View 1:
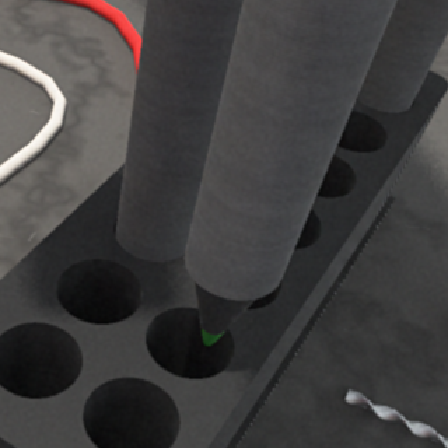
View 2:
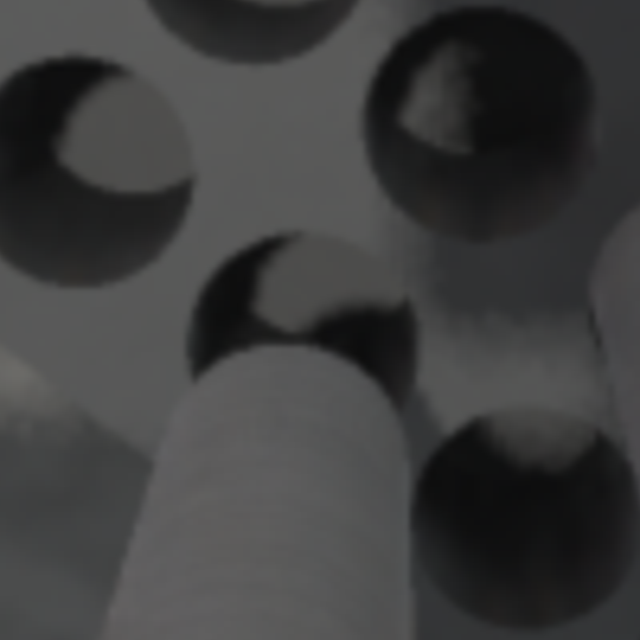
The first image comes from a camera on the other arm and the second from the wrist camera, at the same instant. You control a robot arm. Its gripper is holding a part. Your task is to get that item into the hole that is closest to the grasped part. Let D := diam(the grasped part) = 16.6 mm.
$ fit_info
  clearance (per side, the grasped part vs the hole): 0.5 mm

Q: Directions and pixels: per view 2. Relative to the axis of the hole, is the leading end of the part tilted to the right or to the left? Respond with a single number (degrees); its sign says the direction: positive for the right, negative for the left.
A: -0.8

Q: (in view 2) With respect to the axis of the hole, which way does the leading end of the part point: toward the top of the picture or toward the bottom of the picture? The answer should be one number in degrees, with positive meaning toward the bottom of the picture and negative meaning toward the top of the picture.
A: 0.8

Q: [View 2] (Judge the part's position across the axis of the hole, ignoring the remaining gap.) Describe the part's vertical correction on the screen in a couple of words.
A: Move it up

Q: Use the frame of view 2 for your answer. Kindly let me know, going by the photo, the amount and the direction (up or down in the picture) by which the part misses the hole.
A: Down, 3.3 mm

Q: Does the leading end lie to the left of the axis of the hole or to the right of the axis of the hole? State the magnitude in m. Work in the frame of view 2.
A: left, 0.0006 m

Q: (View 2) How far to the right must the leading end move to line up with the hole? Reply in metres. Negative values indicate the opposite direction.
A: 0.0006
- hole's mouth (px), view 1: [190, 342]
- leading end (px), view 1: [208, 342]
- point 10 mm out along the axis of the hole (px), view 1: [200, 309]
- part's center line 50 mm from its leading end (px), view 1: [281, 113]
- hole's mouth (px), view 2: [303, 347]
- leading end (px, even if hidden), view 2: [295, 392]
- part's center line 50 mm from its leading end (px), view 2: [267, 586]
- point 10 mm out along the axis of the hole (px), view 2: [297, 378]
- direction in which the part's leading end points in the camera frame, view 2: [0.05, -0.18, 0.98]
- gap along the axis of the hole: 0.0006 m
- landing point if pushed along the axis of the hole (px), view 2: [295, 390]
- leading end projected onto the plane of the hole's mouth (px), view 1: [207, 344]
